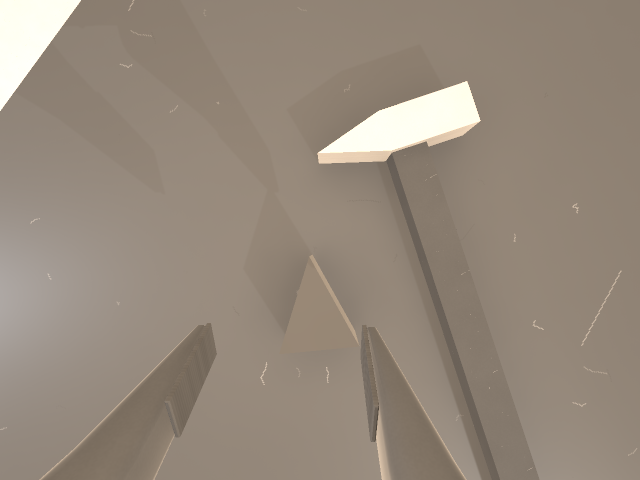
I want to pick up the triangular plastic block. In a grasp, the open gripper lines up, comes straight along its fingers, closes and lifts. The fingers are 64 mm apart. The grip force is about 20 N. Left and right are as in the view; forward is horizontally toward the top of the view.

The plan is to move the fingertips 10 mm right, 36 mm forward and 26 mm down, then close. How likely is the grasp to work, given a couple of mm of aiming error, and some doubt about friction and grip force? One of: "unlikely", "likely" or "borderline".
borderline

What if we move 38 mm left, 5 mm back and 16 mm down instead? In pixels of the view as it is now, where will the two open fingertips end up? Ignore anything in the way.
(150, 339) and (279, 340)

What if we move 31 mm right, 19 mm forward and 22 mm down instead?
(290, 288) and (418, 289)

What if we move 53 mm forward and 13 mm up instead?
(202, 214) and (364, 214)

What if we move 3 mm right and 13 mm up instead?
(209, 348) and (372, 351)

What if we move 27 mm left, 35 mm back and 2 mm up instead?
(151, 421) and (298, 424)

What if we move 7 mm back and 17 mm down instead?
(227, 342) and (357, 344)
